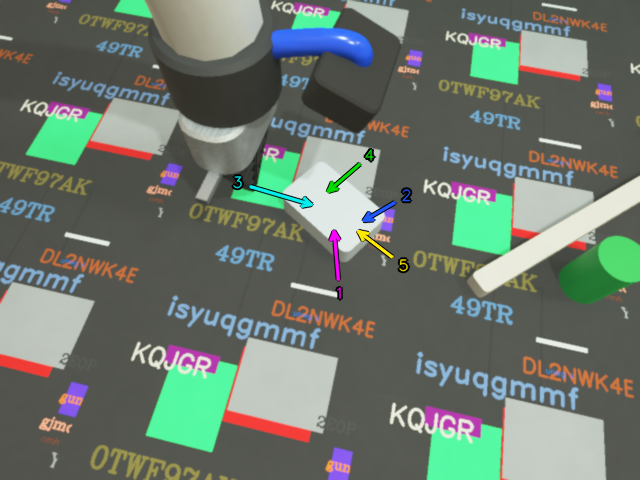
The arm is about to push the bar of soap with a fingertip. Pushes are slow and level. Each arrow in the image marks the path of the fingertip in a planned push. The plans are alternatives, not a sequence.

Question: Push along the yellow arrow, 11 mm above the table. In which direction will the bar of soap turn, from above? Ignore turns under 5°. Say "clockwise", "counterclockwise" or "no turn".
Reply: no turn

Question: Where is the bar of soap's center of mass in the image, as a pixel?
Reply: (332, 211)

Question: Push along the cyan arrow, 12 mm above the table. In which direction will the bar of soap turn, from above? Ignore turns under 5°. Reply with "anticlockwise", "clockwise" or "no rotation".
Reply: no rotation
